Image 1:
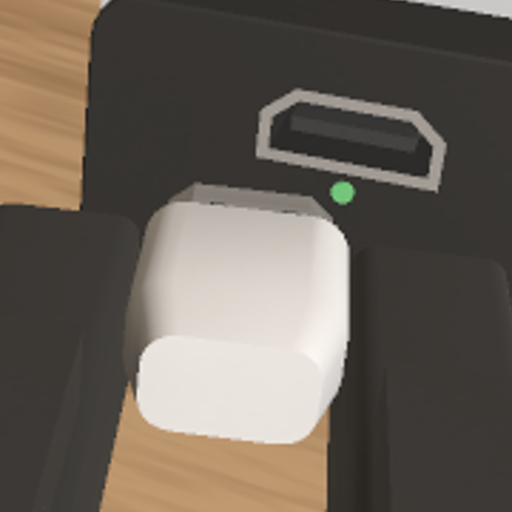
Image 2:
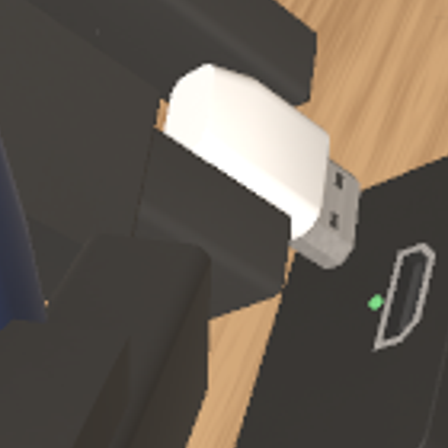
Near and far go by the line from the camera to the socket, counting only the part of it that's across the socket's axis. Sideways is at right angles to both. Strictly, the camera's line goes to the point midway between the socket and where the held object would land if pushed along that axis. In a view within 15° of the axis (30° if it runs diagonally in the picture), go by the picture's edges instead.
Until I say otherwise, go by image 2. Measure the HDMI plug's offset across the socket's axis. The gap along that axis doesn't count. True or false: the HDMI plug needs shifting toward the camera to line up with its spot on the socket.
True
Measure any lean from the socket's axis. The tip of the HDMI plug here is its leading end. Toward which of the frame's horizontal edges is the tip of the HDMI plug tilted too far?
Toward the top edge
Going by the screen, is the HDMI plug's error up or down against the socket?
The error is up on the screen.
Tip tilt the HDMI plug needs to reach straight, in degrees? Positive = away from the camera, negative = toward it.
-8°
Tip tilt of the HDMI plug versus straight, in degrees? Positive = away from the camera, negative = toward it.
+8°
